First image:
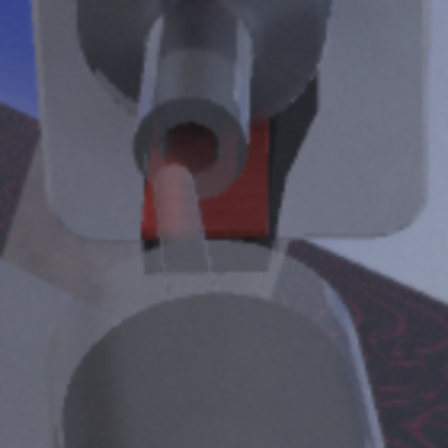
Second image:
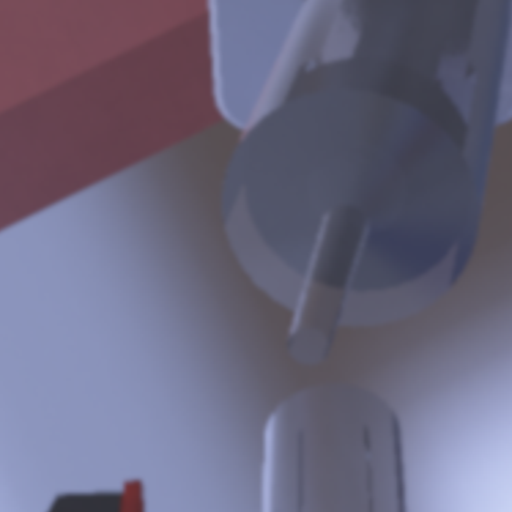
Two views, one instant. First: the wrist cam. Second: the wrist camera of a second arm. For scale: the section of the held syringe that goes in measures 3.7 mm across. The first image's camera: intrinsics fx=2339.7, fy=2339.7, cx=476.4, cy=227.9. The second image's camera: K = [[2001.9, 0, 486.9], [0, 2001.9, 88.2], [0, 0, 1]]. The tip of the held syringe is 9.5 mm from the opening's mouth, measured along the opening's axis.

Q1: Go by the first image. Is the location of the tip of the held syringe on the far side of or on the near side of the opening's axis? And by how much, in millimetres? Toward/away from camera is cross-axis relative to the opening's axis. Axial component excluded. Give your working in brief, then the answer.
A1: The first image: tip at (173, 181), opening at (190, 149)
The second image: tip at (308, 346), opening at (333, 438)
Let g be the gap along the axis, d the offset away from the first image's camera, and s the offset to the right in the first image
s ≈ -1.1 mm
In the first image it looks 2.6 mm out along the axis: 0.41 g + 0.91 d + 0.01 s = 2.6
In the second image it looks 6.5 mm out along the axis: 0.61 g + 0.11 d - 0.78 s = 6.5
Solving: g = 9.5 mm, d = -1.4 mm
Answer: 1.4 mm to the near side
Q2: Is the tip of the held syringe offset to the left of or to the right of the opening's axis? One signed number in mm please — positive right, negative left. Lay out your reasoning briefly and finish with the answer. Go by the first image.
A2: Tip at (173, 181), opening at (190, 149)
Gap along the axis ≈ 9.5 mm
Pushed straight in, it lands at (178, 131)
Its miss has a component of 13.8 px left
Scale that way ≈ 12.71 px/mm
Offset = 13.8 / 12.71 = 1.1 mm
Answer: -1.1
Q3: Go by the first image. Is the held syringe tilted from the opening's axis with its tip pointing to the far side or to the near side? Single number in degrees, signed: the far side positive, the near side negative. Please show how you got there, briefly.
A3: If it were straight, the held syringe would be seen about 25° from end-on
It's seen about 33° from end-on
Its rear end leans 33 - 25 = 8° to the far side, so its tip points to the near side
Answer: -8
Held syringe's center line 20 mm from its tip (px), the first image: (198, 340)
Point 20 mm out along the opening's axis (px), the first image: (179, 263)
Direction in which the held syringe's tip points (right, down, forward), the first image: [-0.19, -0.56, 0.81]
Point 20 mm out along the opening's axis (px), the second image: (329, 274)
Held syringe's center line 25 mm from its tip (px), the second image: (352, 202)
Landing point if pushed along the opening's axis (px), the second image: (309, 428)
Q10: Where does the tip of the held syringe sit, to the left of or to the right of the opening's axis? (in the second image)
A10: Left
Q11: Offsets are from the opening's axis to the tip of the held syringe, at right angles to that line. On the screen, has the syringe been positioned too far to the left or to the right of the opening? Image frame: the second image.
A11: It has been positioned too far to the left.
